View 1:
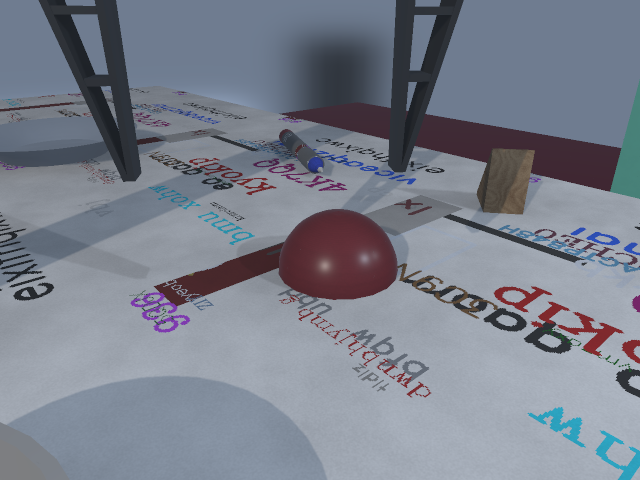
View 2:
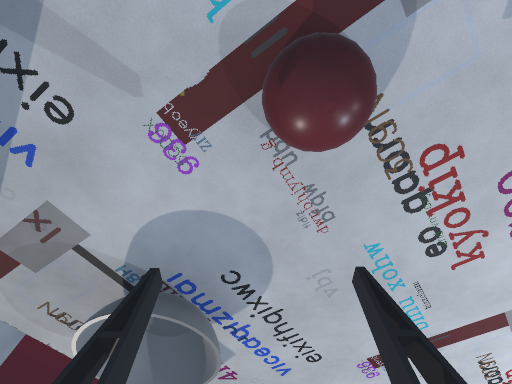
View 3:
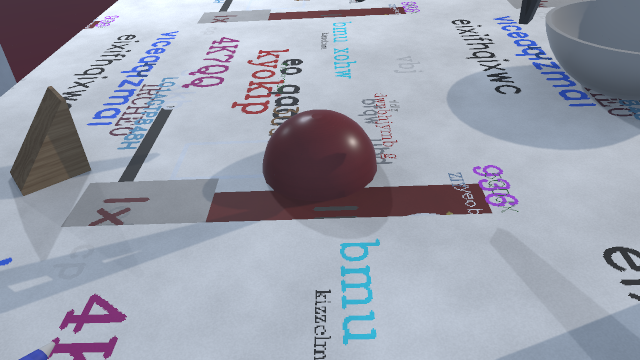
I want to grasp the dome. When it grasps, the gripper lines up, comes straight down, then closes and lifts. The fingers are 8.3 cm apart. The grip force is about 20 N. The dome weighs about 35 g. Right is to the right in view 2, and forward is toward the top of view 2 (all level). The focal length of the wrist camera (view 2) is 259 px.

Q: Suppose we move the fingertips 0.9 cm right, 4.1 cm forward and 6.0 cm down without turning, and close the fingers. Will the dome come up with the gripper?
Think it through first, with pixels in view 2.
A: Open fingertips: (198, 140) and (347, 139)
Their height above the table: 1.1 cm
Way in: a finger hits the dome at (353, 135).
Answer: No.

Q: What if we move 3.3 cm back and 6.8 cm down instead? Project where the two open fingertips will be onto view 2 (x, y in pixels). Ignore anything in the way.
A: (199, 236) and (314, 235)

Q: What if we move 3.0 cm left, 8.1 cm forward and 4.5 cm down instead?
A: (92, 60) and (284, 59)
